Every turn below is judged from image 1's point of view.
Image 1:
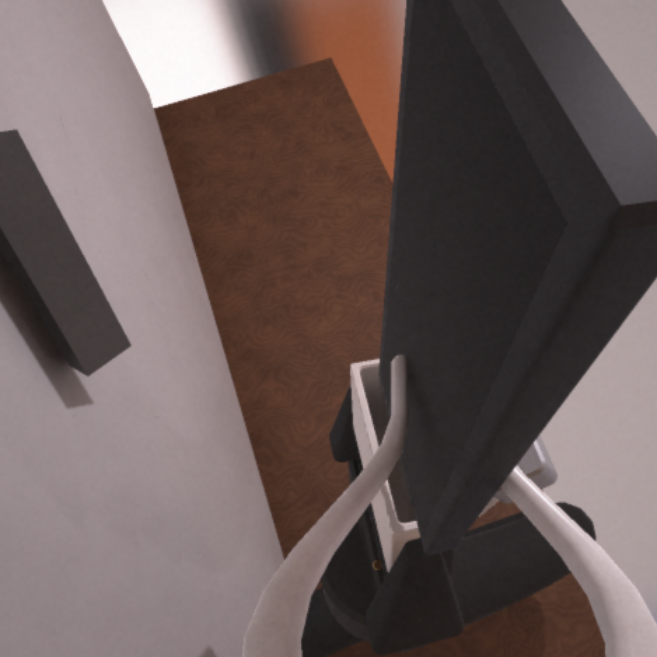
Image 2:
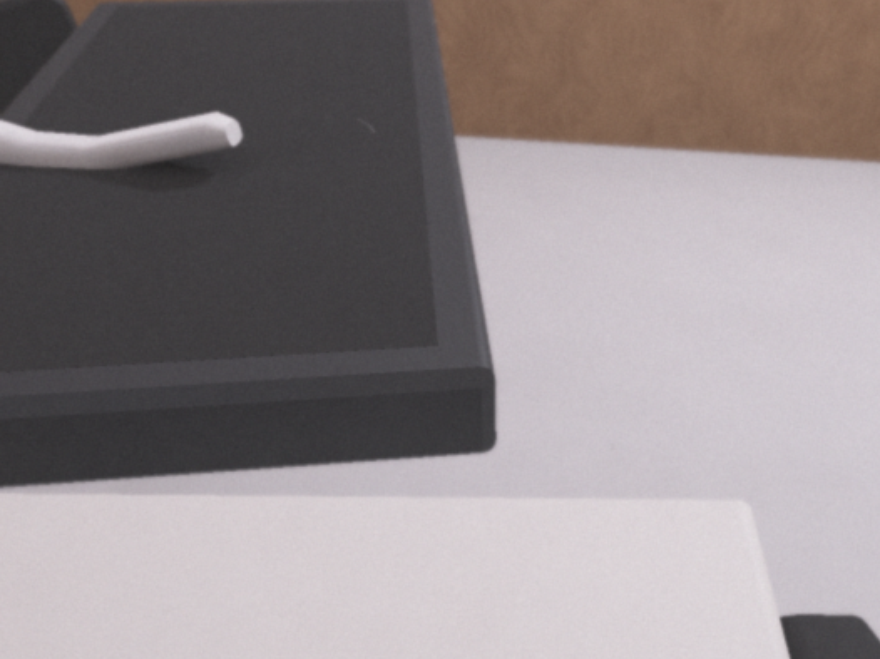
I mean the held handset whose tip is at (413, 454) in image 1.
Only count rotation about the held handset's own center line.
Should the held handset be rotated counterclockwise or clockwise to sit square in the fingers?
clockwise
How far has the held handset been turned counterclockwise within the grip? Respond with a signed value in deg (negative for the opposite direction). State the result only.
+13
